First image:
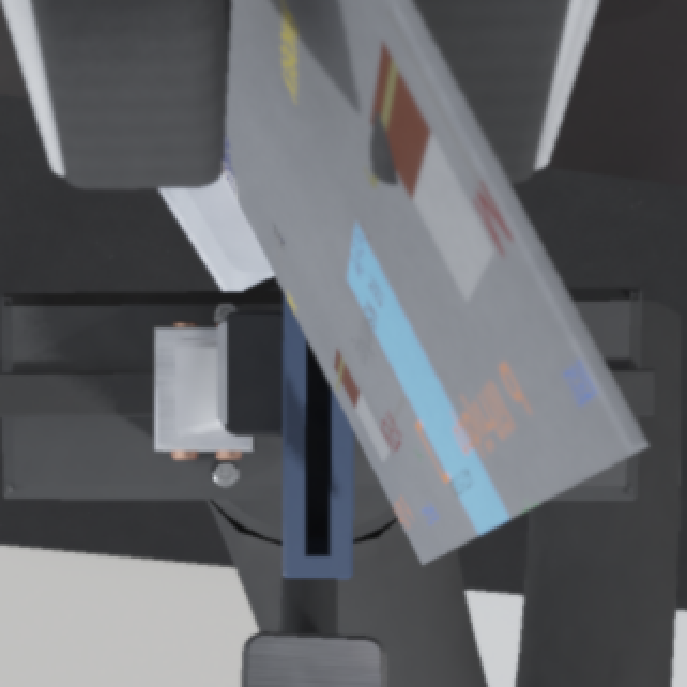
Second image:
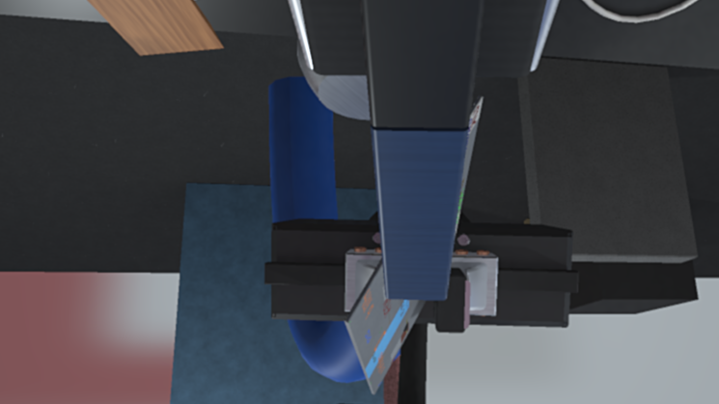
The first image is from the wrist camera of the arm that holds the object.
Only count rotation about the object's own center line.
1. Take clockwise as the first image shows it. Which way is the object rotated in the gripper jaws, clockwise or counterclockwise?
counterclockwise
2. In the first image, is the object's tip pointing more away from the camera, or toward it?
away
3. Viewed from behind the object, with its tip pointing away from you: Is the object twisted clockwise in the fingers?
no
